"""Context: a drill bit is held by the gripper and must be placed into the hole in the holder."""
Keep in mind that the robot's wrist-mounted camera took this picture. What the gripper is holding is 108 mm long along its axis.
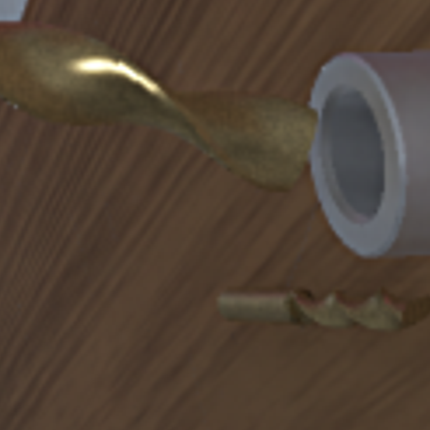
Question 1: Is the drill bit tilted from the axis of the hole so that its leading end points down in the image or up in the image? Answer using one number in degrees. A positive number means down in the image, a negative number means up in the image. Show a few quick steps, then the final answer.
Leading end at (299, 151)
30 mm back along its center line: (18, 62)
If it were straight, that would be at (8, 161)
The difference has a component of 99.0 px up in the image
At about 10.56 px/mm, that's 99.0 / 10.56 = 9.4 mm
Its tail end leans asin(9.4 / 30) = 18° that way, so its leading end points down in the image
So: 18

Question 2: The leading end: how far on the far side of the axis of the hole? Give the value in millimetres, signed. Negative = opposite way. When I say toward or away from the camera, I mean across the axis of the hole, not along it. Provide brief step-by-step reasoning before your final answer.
Leading end at (299, 151), hole at (350, 153)
Gap along the axis ≈ 2.5 mm
Pushed straight in, it lands at (323, 150)
Its miss has a component of 26.5 px away from the camera
Scale that way ≈ 4.68 px/mm
Offset = 26.5 / 4.68 = 5.7 mm
So: 5.7
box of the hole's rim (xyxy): [322, 92, 381, 216]
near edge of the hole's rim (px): (379, 152)
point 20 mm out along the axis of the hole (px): (151, 160)
